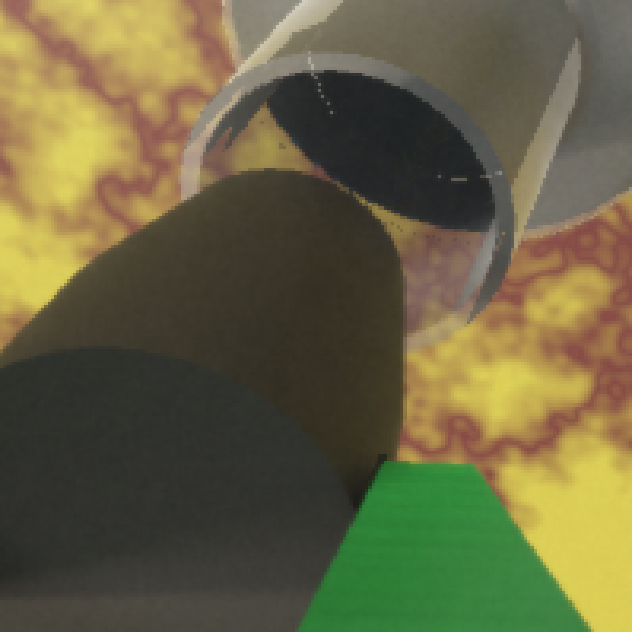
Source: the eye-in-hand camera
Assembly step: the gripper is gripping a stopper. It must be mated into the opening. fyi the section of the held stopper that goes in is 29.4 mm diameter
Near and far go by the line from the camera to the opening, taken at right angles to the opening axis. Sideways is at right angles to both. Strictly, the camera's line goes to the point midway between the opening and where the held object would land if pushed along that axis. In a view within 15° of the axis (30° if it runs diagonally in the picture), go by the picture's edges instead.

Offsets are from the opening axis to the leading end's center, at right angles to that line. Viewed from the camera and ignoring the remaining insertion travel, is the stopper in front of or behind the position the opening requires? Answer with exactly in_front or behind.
behind
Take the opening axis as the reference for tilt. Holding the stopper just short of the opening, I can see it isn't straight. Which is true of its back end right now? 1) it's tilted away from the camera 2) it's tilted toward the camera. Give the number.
2
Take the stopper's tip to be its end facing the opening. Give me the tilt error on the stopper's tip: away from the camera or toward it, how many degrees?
Away from the camera, 5.0°
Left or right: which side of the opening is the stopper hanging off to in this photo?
left
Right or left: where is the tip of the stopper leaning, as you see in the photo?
left
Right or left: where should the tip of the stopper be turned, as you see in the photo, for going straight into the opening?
right
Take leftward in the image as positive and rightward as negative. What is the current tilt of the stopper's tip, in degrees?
2.0°
